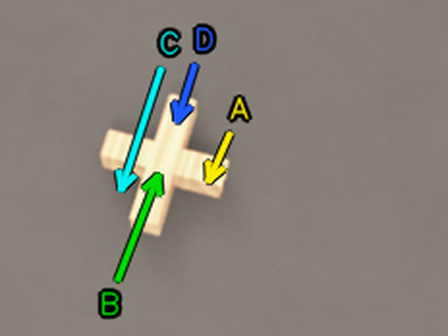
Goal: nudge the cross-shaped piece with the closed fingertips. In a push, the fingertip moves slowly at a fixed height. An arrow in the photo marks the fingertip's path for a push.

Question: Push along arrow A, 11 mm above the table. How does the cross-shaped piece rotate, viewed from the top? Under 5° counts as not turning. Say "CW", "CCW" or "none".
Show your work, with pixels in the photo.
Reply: The push goes from (229, 134) to (209, 180).
In the photo, it goes mostly down.
The center of mass is at (164, 164).
The push's line passes right of the center of mass.
Pushing down, right of the center of mass, turns it clockwise.
Answer: CW
